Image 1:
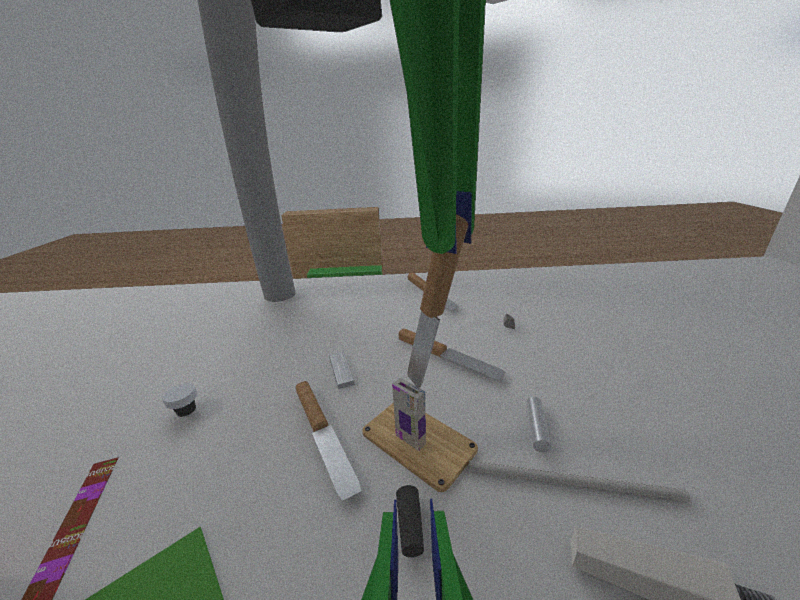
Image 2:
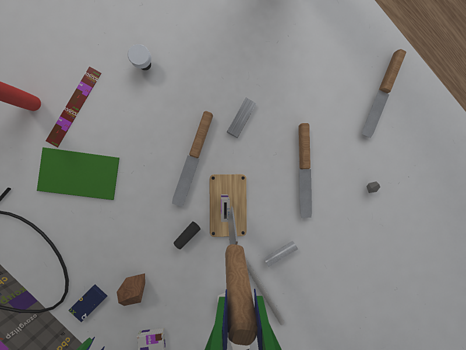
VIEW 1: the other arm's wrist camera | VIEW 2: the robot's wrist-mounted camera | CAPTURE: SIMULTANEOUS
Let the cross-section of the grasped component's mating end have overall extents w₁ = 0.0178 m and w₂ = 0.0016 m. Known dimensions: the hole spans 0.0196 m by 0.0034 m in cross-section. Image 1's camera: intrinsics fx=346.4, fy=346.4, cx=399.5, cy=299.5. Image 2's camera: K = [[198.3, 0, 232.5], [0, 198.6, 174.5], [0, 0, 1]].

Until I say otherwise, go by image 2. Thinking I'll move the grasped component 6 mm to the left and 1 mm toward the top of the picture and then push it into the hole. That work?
Not yet. Swing the grasped component's back end 15° toward the top of the picture, pivoting on its leading end. Turn it 13° anticlockwise, as seen from its back end. Then make that move, and guide it straight in.
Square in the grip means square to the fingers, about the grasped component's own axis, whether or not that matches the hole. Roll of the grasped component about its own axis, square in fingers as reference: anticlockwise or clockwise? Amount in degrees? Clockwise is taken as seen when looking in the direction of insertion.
16° clockwise
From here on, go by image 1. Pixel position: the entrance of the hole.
[408, 387]
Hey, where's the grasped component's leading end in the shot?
[413, 382]
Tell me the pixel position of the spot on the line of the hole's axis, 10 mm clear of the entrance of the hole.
[407, 377]
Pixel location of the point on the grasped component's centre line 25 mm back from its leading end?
[418, 361]
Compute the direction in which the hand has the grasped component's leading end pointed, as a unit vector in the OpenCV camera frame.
[-0.14, 0.79, 0.60]
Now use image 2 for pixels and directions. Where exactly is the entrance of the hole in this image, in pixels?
[225, 210]
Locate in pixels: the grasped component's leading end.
[230, 211]
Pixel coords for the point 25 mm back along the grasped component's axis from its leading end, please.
[231, 221]
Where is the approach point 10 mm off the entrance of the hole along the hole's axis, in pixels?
[225, 212]
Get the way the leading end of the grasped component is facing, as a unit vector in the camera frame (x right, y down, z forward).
[-0.06, -0.27, 0.96]
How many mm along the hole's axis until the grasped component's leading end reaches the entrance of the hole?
2 mm
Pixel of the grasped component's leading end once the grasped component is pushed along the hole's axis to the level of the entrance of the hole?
[230, 211]
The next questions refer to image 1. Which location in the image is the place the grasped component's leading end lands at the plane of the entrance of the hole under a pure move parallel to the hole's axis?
[413, 384]
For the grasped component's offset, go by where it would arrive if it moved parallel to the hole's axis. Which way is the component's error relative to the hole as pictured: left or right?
Right
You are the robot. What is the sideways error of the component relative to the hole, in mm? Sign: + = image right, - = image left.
+4 mm
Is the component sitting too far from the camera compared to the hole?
Yes
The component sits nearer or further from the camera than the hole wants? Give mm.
Further, 4 mm.
